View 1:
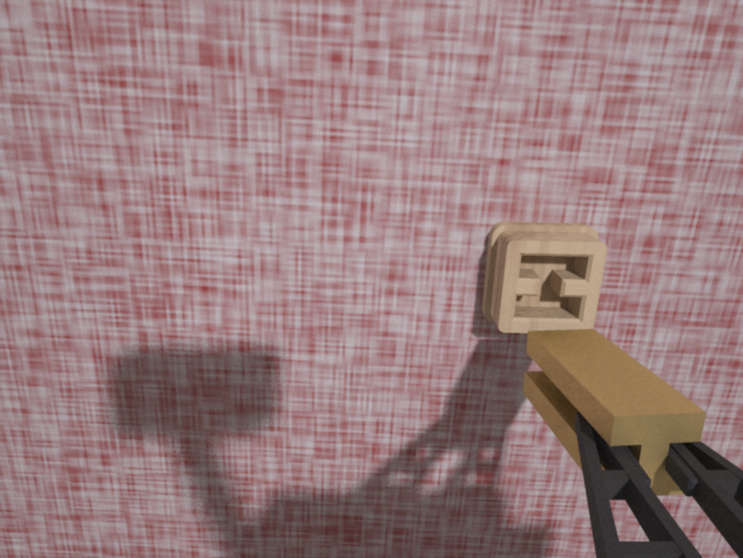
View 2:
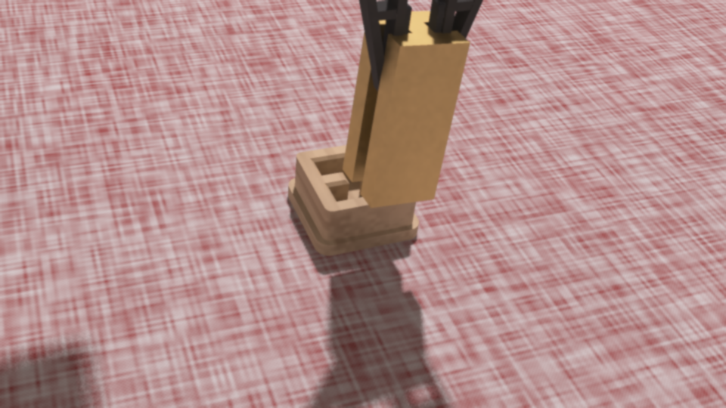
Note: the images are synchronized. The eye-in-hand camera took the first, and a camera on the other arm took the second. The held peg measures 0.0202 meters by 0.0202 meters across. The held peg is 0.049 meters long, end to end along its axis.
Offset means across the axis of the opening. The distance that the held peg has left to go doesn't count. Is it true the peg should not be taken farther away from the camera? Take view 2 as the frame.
No
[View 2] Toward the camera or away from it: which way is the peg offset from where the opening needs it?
Toward
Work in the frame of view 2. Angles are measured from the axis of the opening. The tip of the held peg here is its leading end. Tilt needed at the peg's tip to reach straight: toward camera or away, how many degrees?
Away, 5°
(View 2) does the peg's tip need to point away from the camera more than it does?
yes
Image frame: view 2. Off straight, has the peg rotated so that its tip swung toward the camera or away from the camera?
Toward the camera
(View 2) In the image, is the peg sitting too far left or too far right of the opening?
Right
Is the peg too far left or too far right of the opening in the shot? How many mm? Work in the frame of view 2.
Right, 10 mm
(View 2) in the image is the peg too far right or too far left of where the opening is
too far right
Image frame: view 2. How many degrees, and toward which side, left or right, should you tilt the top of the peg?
2 degrees, left
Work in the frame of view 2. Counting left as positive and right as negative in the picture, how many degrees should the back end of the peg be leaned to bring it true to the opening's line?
2°
